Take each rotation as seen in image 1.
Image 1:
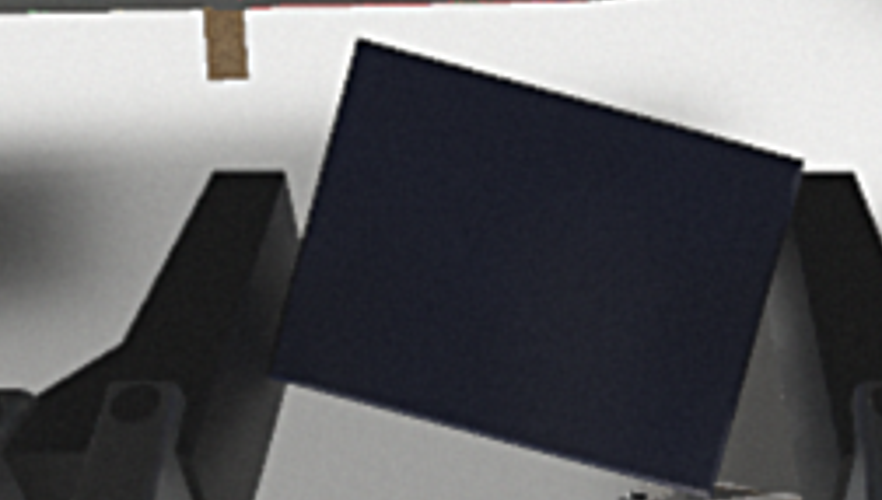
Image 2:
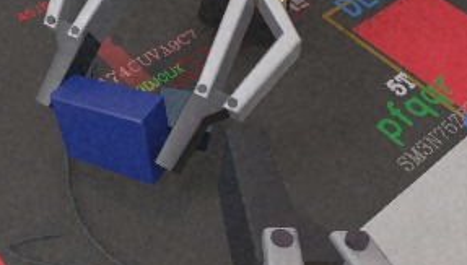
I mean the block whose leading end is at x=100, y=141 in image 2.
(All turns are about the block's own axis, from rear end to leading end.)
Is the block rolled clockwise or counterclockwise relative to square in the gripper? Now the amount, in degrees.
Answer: Clockwise, 15°

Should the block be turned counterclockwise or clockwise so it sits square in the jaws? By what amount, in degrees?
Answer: Counterclockwise, 15°
